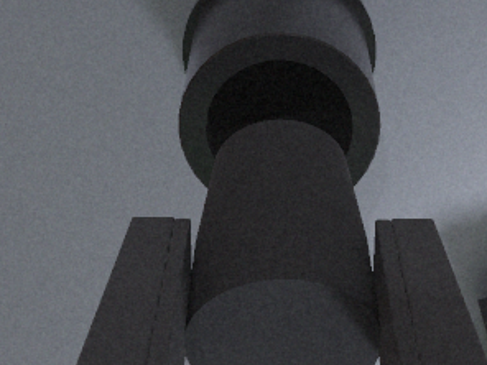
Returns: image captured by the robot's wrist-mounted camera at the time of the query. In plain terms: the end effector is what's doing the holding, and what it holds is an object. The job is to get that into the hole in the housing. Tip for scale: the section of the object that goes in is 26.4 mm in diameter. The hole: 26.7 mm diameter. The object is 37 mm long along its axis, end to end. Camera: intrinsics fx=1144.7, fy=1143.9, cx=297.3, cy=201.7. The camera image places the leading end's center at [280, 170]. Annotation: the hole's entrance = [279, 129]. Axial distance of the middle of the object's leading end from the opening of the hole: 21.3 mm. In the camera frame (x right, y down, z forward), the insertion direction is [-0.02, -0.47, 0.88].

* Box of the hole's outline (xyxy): [205, 60, 352, 193]
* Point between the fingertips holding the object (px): [282, 262]
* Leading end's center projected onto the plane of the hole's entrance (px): [280, 117]
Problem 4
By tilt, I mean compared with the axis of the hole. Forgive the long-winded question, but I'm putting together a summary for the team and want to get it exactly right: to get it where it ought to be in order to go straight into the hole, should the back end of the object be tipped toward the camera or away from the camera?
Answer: Toward
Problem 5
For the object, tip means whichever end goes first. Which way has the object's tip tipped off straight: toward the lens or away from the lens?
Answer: Toward the lens, by 15.7°.
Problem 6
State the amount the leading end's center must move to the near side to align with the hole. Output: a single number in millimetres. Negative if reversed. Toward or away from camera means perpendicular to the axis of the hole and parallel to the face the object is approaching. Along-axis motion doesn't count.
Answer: -2
